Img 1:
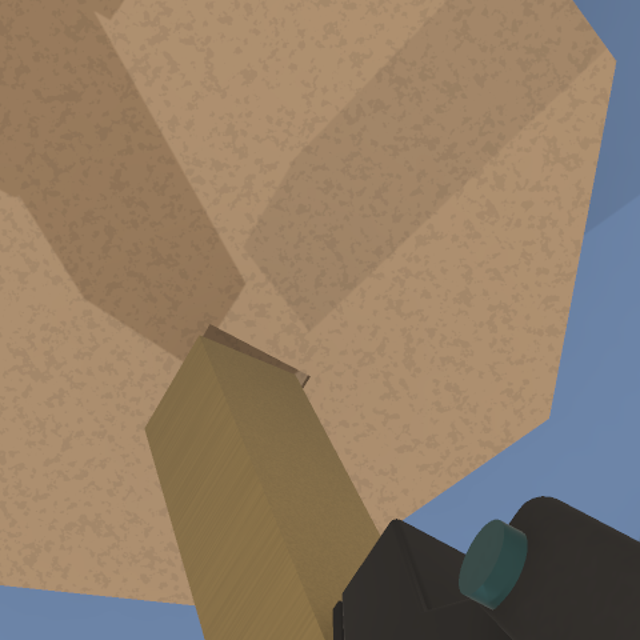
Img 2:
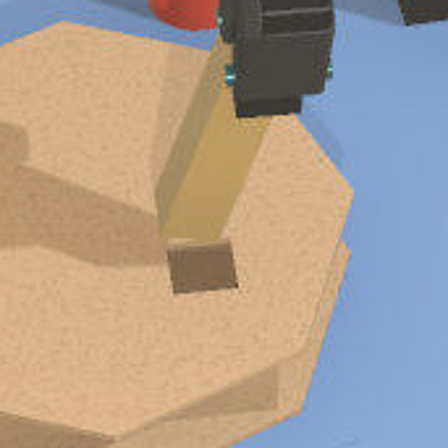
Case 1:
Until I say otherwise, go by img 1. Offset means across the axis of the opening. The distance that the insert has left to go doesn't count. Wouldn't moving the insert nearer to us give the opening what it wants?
No
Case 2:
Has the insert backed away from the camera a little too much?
No
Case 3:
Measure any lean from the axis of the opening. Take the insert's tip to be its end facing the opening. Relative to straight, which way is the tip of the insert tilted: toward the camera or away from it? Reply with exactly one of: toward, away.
toward
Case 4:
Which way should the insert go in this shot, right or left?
It should go right.
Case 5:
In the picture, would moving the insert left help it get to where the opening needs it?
No
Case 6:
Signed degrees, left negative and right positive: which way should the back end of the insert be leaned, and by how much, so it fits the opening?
-16°
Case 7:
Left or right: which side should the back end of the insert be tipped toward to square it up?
Left
